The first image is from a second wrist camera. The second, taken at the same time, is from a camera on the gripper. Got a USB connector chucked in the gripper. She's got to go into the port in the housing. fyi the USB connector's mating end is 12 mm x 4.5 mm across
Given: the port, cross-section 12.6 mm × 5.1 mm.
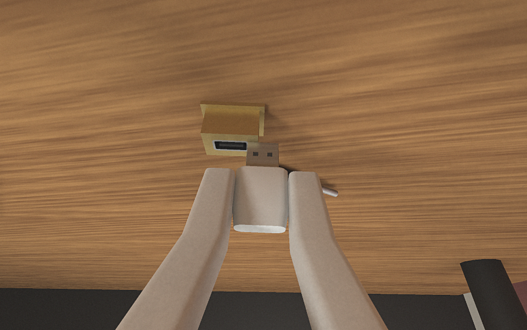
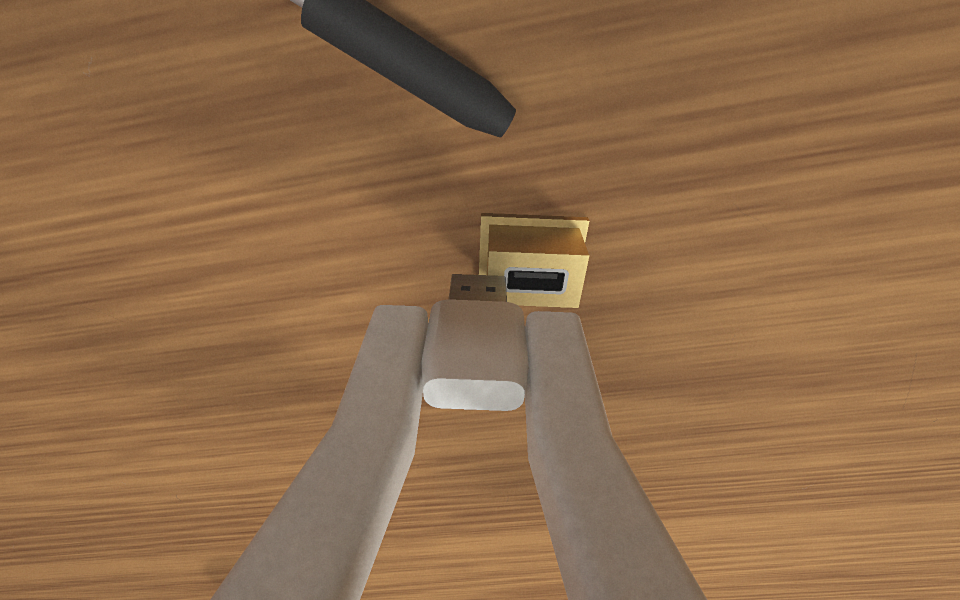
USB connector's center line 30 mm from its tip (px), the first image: x=260, y=219
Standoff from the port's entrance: 0.2 mm
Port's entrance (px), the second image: x=535, y=280
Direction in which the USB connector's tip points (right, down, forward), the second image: [0.02, -0.58, 0.81]
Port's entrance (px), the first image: x=230, y=145
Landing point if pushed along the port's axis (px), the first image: x=263, y=145
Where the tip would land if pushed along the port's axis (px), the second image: x=478, y=282
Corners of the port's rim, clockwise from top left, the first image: x=214, y=141, x=246, y=142, x=246, y=150, x=215, y=148
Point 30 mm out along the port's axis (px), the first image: x=221, y=218
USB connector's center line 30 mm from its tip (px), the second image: x=474, y=380
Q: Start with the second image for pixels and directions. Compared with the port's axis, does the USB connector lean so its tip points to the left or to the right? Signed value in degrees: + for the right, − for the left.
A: 0
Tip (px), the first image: x=263, y=145
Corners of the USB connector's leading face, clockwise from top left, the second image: x=451, y=273, x=505, y=275, x=504, y=292, x=451, y=289
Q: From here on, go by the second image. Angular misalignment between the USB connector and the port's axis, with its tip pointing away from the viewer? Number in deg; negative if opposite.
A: 0
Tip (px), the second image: x=478, y=282
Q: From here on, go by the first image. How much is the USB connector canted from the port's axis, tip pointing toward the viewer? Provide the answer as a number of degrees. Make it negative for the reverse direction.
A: 0
